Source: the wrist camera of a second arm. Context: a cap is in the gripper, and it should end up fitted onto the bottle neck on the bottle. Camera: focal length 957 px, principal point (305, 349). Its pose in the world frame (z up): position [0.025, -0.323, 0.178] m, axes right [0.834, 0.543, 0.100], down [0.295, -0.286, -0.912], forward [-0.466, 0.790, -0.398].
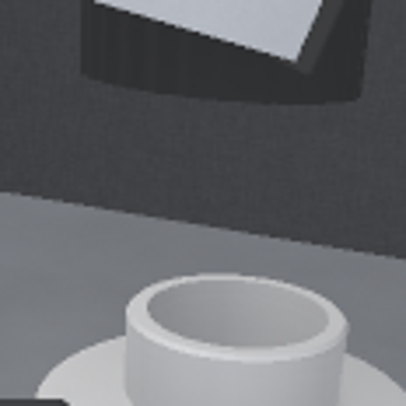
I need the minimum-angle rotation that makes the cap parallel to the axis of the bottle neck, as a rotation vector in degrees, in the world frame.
[1, 1, 0]

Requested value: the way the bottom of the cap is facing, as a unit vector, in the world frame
[0.02, -0.02, -1.00]

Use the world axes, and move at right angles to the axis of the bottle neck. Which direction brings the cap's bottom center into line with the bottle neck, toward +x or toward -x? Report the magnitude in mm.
+x, 5.4 mm

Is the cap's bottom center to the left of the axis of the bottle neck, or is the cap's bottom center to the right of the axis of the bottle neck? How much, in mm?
Left, 6.0 mm

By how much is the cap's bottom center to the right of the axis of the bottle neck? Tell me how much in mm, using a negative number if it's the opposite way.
-6.0

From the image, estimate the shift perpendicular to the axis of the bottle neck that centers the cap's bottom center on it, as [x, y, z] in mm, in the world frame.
[5.4, 2.8, 0.0]

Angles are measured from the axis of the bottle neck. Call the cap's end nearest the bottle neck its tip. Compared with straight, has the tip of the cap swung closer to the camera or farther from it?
closer

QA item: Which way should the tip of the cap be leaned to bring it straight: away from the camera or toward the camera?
The tip should be leaned 2° away from the camera.

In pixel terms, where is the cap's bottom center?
(222, 82)

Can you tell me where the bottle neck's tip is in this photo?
(238, 311)

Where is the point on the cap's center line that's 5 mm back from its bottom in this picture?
(224, 53)

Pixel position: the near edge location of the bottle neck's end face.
(237, 354)

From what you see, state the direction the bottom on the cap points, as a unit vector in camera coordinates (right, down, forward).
[-0.10, 0.92, 0.37]

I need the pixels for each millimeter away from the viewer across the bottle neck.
1.9

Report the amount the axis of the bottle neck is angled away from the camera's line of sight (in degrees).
68 degrees

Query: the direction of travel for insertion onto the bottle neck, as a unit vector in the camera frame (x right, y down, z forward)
[-0.10, 0.91, 0.40]

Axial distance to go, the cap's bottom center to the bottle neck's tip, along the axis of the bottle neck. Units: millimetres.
43.2 mm

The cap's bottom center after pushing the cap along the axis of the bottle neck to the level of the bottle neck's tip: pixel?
(208, 307)

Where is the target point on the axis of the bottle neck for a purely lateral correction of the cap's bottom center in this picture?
(256, 86)
